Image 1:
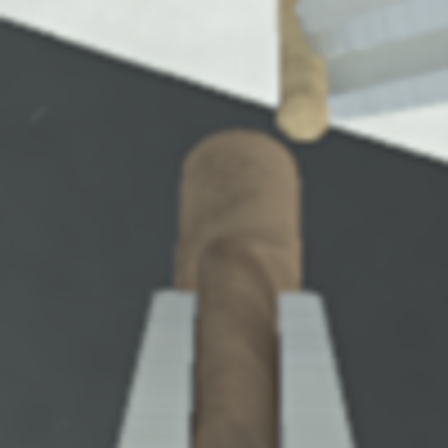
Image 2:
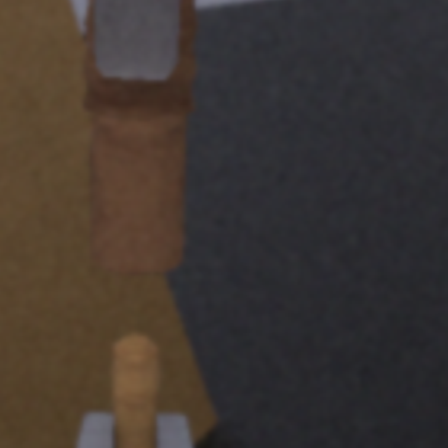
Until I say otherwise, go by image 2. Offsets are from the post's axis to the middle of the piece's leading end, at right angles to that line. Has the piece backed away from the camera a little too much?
Yes

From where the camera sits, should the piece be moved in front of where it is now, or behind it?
in front
